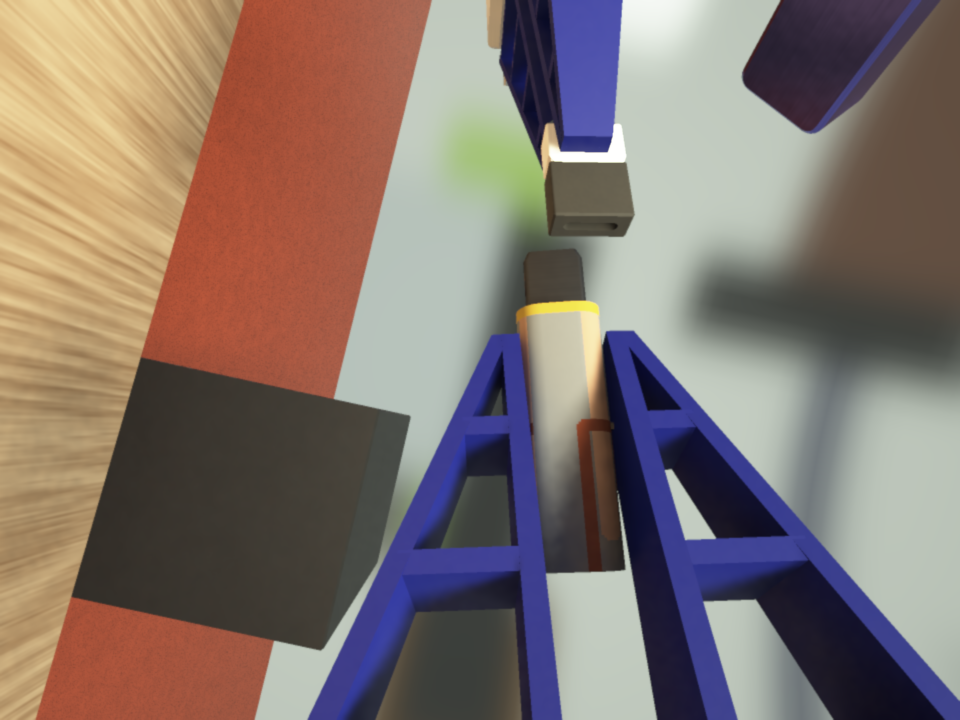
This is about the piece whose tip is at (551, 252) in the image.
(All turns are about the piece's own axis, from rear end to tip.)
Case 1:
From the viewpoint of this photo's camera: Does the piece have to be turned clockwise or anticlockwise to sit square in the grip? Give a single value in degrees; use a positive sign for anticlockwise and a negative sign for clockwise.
-6
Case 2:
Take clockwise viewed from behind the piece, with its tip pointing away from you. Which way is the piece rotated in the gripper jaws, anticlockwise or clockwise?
Anticlockwise
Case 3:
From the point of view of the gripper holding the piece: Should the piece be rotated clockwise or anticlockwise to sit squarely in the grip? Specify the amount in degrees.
6° clockwise
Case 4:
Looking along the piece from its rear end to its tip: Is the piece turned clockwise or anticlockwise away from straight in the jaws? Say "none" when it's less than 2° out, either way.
Anticlockwise
